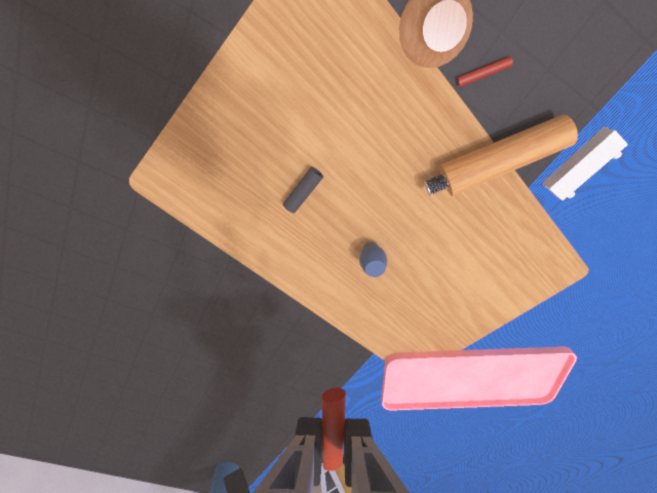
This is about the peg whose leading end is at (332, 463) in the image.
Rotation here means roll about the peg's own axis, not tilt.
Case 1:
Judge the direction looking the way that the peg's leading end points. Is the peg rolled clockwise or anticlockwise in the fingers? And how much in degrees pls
anticlockwise, 17.2 deg
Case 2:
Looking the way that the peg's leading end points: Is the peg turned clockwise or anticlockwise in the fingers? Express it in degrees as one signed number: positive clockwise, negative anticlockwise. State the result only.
-17.2
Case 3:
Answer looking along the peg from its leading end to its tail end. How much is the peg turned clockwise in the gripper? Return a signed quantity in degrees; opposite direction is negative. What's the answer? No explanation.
+17.2
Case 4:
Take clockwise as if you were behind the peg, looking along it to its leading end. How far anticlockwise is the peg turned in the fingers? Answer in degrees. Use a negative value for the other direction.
+17.2
